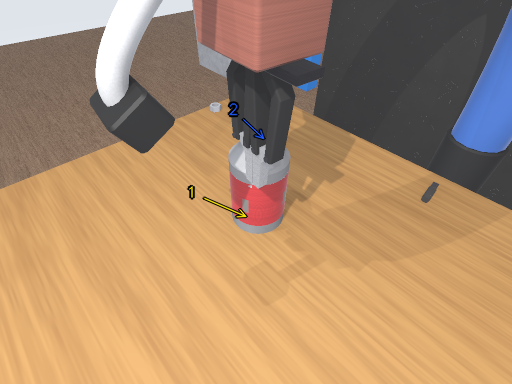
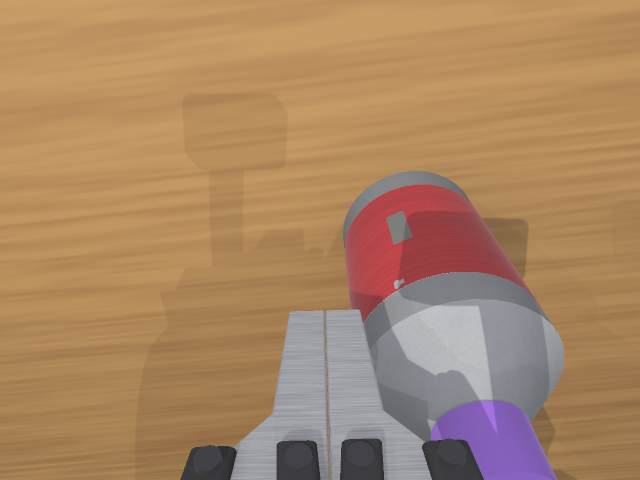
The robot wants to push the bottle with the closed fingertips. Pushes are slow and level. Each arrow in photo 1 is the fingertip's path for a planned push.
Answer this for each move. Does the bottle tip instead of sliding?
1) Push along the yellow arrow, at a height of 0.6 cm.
No.
